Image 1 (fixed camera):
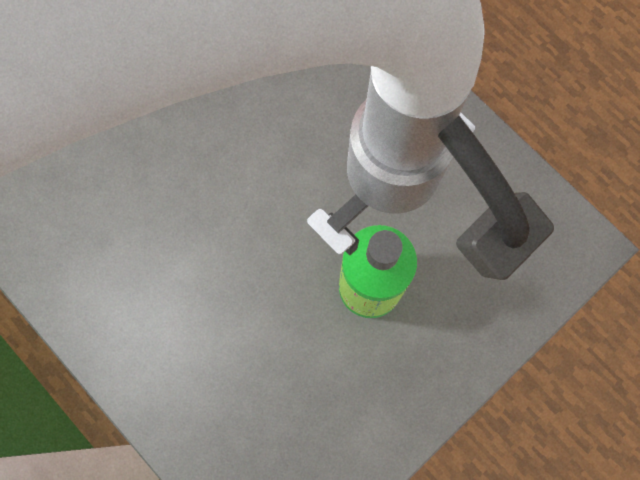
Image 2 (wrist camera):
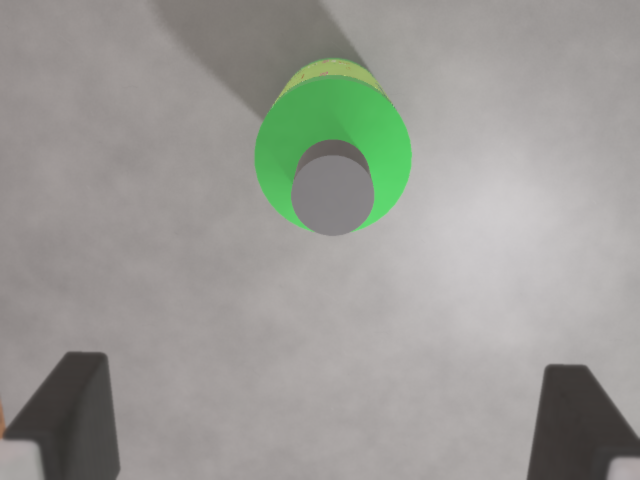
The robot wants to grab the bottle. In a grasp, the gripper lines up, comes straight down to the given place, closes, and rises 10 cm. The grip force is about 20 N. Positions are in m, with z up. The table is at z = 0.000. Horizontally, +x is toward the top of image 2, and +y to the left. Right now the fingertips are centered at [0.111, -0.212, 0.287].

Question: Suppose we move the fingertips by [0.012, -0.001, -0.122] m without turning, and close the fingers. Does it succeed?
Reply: Yes

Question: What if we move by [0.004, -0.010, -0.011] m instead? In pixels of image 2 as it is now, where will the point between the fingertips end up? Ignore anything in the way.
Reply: [375, 371]

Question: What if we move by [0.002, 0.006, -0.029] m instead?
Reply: [301, 332]
